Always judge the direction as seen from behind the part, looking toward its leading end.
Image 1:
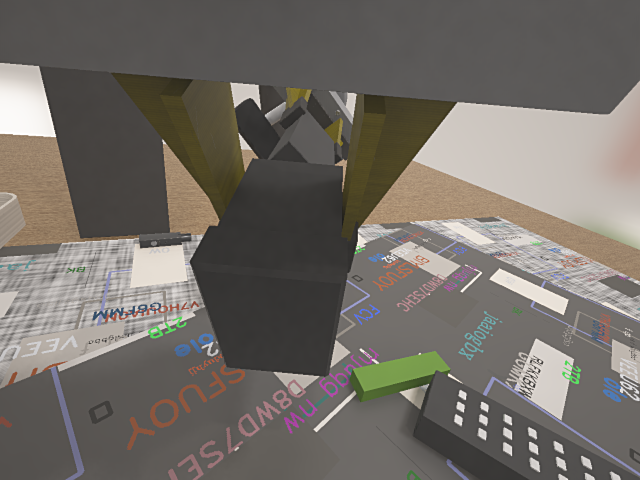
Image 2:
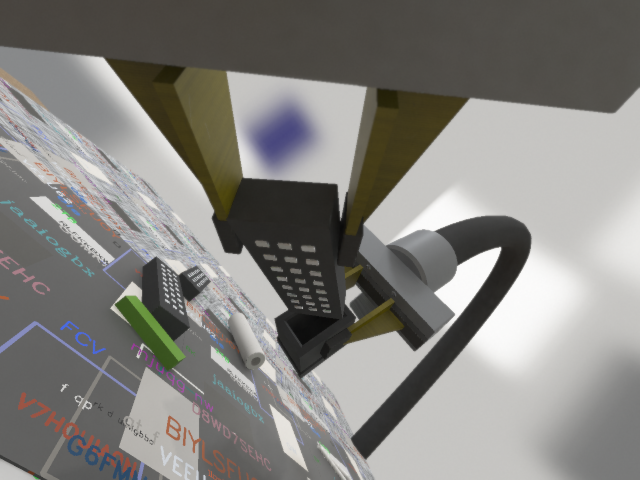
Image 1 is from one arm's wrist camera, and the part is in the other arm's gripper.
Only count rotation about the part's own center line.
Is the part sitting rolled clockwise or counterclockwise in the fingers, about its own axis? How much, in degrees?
clockwise, 4°
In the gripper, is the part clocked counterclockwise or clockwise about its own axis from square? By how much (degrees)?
clockwise, 4°
